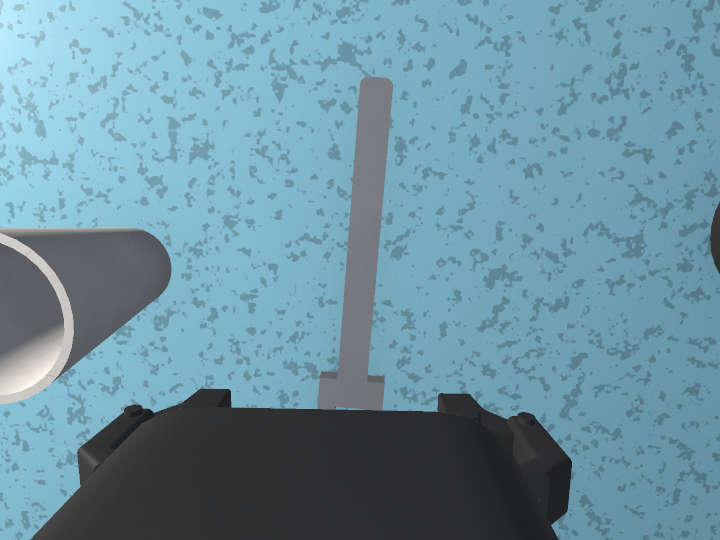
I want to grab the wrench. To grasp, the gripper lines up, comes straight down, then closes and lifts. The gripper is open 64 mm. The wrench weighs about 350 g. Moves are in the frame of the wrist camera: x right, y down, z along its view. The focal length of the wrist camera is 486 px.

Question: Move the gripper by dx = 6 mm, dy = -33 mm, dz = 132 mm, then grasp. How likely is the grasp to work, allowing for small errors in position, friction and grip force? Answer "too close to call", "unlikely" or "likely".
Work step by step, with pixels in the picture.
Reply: Open fingertips: (301, 285) and (411, 287)
Their height above the table: 7 mm
Way in: clear.
The fingers overlap it by 3 mm from their tips.
Width at the pads: 17 mm
Once gripped, the pads press on it head-on.
Weight: about 350 g
Center of mass: (359, 287), 1 mm horizontally from the middle of where it's gripped
The pads can hold that.
Answer: likely
